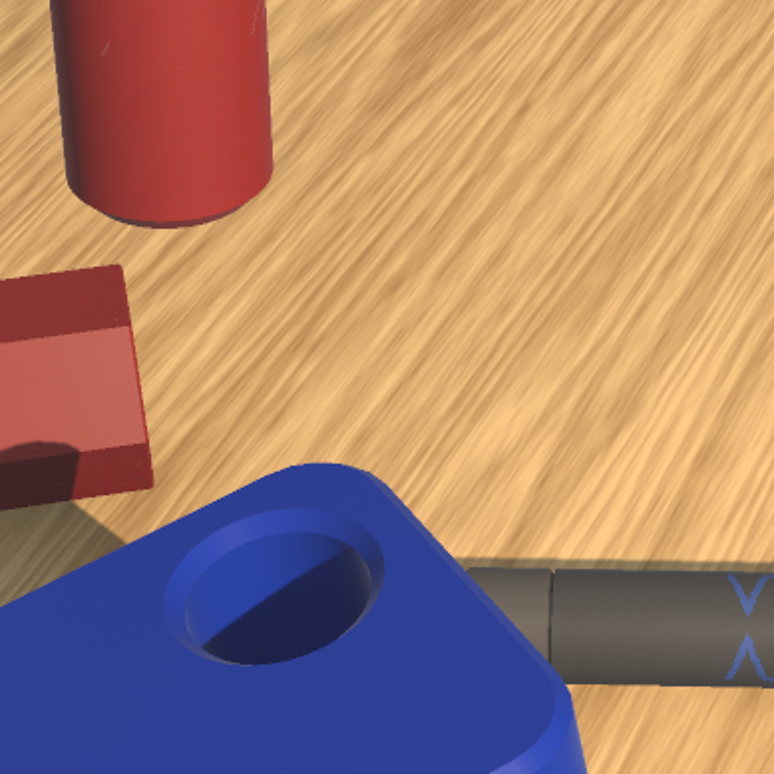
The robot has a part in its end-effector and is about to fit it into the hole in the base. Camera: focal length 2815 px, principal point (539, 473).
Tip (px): (171, 186)
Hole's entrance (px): (274, 584)
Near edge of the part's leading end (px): (184, 227)
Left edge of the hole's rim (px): (181, 612)
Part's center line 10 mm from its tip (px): (165, 97)
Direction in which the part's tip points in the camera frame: [-0.01, 0.82, 0.58]
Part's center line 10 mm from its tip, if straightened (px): (146, 104)
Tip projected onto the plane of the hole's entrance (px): (299, 622)

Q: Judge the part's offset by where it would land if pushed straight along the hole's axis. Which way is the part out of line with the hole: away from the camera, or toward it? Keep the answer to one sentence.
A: It is out of line toward the camera.

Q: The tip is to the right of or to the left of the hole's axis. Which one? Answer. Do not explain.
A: Right

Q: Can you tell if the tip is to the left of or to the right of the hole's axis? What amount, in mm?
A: Right, 2 mm

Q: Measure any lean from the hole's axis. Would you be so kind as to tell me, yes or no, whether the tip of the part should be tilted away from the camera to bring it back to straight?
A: Yes

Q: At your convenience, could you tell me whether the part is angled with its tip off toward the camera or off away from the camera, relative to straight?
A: Toward

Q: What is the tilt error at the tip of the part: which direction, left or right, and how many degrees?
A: Left, 11°

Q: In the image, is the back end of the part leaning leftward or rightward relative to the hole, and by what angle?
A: Rightward, 11°
